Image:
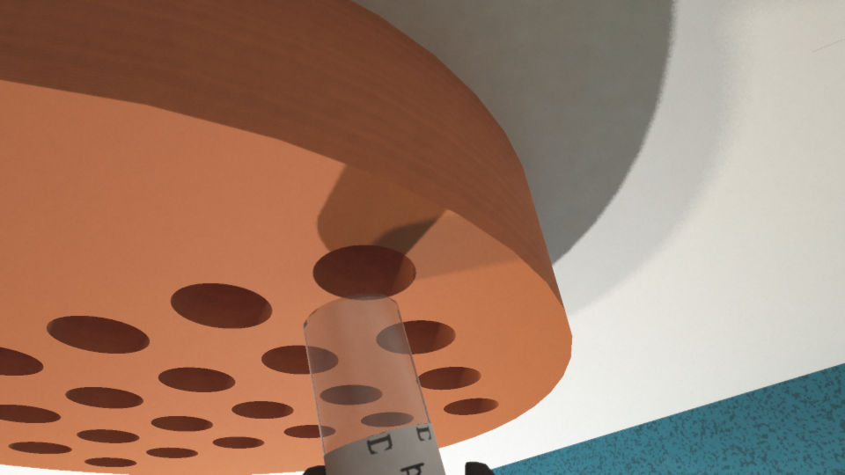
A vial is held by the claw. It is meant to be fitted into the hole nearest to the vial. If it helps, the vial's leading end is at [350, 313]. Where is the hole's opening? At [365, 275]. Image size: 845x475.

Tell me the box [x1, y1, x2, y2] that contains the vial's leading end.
[307, 293, 392, 330]

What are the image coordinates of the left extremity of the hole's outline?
[312, 274]

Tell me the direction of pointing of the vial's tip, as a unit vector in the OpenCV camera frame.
[-0.27, -0.83, 0.49]

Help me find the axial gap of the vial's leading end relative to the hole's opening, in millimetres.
9

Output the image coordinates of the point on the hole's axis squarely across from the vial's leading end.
[364, 315]

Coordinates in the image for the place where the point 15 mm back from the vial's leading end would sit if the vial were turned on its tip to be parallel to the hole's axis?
[347, 398]

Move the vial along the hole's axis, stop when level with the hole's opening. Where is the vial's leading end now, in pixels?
[351, 272]

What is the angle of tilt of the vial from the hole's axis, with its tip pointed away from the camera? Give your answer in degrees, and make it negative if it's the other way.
-6

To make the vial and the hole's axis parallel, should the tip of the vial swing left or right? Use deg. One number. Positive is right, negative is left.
13

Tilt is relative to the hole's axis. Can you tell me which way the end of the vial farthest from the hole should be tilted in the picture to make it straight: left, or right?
Left

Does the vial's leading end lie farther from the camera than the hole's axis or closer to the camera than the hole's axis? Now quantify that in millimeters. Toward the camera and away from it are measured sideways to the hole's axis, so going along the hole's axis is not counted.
1 mm closer

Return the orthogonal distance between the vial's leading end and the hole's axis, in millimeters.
3
